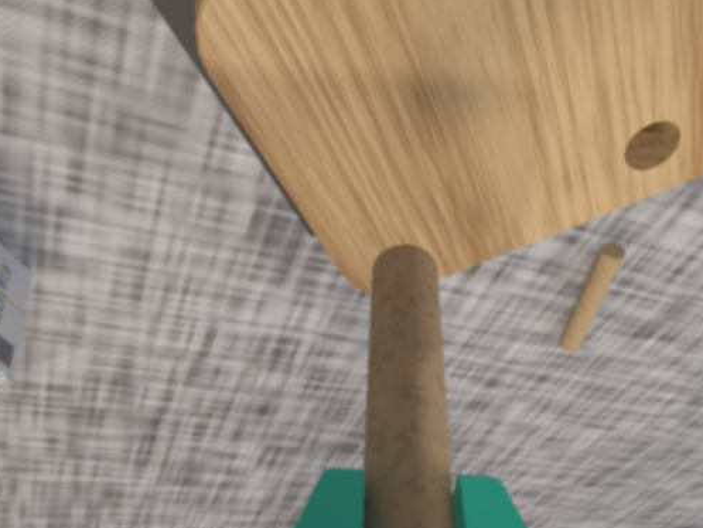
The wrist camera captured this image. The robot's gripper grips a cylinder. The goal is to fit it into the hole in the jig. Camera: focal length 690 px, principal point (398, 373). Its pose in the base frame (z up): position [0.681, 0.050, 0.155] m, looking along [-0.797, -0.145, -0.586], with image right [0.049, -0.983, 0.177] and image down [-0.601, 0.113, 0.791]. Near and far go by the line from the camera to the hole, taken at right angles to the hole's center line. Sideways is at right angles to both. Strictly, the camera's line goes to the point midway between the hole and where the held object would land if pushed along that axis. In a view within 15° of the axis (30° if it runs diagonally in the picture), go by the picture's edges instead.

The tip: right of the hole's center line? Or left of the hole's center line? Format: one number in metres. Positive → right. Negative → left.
-0.0356
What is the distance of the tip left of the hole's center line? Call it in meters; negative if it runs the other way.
+0.0356
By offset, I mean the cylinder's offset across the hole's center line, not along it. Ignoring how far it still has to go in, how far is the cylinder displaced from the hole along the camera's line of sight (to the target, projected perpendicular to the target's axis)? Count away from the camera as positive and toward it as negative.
-21.4 mm
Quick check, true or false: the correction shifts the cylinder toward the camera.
False
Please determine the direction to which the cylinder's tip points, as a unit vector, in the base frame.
[-0.13, -0.18, -0.98]
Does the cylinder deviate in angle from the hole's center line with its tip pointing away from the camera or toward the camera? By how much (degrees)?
12° away
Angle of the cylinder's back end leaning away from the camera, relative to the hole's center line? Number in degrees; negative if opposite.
-12
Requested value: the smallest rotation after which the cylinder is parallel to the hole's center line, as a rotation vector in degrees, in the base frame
[11, -7, 0]
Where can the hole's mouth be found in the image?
(652, 146)
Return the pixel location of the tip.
(404, 271)
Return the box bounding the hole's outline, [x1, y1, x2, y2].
[624, 121, 680, 170]
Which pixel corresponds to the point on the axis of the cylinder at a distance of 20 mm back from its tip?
(406, 392)
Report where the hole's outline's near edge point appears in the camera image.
(647, 125)
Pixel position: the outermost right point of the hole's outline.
(680, 132)
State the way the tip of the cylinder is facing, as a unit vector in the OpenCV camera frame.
[0.00, -0.72, 0.70]
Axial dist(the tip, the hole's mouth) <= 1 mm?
no
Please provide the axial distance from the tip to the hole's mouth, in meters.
0.0214
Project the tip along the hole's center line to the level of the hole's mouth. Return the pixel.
(376, 163)
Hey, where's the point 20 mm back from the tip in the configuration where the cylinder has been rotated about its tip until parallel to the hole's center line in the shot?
(439, 406)
